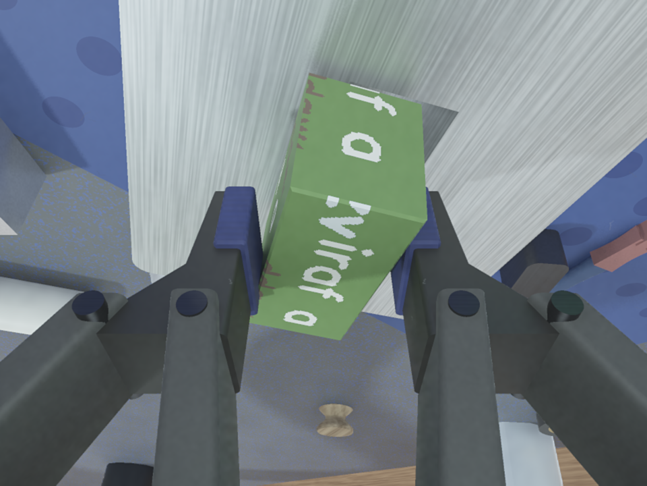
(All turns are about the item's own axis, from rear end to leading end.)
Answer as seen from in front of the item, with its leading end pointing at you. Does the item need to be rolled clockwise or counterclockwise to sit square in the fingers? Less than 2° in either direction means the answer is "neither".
Clockwise
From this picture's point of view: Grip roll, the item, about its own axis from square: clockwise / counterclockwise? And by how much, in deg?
15° clockwise
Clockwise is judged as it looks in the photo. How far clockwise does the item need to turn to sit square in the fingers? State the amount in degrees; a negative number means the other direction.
-15
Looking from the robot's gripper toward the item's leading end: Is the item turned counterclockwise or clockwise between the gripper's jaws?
Clockwise
